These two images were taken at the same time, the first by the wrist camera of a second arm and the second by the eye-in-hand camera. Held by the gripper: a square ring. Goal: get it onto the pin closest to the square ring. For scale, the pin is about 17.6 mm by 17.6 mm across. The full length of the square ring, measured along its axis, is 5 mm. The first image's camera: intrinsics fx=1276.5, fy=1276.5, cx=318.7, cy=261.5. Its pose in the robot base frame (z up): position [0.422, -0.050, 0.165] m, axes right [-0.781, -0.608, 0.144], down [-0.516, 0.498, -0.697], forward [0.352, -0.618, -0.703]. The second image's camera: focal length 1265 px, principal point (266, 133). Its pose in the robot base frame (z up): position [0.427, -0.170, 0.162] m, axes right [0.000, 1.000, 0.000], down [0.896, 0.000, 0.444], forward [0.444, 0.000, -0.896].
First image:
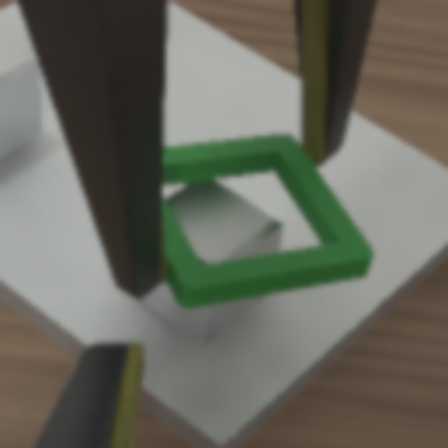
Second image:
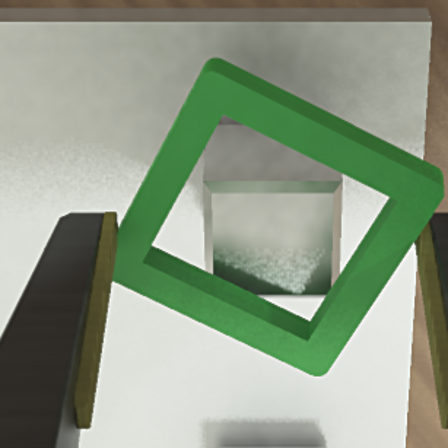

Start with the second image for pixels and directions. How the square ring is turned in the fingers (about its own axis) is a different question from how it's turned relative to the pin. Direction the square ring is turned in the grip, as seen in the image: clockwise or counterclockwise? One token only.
clockwise
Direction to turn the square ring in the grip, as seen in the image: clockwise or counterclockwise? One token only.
counterclockwise
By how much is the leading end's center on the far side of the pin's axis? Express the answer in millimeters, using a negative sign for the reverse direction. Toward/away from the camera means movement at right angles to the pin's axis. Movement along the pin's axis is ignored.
-5.8
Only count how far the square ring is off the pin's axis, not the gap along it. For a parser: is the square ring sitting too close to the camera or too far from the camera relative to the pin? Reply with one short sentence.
It is too close to the camera.
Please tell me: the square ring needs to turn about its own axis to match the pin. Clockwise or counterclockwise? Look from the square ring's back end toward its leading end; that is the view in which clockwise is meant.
Counterclockwise
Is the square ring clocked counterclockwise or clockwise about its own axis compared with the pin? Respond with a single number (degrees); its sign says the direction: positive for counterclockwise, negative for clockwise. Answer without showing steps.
-27
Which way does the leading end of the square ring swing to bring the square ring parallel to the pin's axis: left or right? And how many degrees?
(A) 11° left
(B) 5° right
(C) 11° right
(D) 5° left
D
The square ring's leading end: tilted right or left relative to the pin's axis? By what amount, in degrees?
5° right
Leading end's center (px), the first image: (238, 226)
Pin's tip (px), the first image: (208, 217)
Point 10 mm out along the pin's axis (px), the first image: (213, 171)
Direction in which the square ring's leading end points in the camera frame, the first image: [-0.21, 0.74, 0.64]
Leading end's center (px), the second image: (270, 214)
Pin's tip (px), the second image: (272, 245)
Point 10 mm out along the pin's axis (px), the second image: (273, 289)
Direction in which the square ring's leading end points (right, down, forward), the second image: [0.10, -0.43, 0.90]
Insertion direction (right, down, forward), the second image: [0.00, -0.44, 0.90]
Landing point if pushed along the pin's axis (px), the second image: (270, 206)
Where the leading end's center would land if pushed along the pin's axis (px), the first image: (236, 235)
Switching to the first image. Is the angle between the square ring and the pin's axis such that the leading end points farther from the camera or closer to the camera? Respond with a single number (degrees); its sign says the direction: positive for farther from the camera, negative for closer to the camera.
-4
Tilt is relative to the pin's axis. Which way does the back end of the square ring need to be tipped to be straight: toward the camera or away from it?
The back end needs to be tipped toward the camera.
